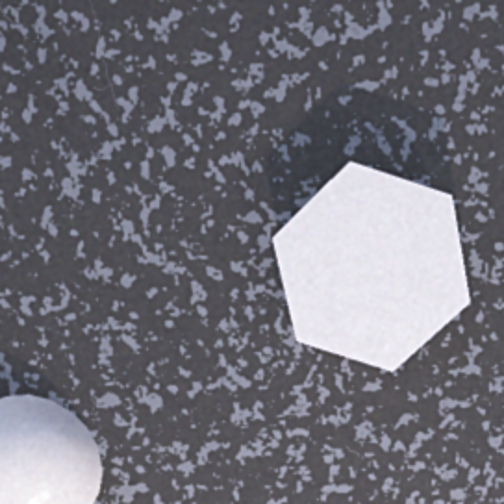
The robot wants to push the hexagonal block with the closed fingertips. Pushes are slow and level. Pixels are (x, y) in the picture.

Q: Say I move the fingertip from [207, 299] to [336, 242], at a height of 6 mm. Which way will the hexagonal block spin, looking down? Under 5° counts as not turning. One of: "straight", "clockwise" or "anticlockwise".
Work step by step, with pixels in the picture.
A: In the picture, it goes mostly right.
The center of mass is at [371, 271].
The push's line passes above the center of mass.
Pushing right, above the center of mass, turns it clockwise.
Answer: clockwise
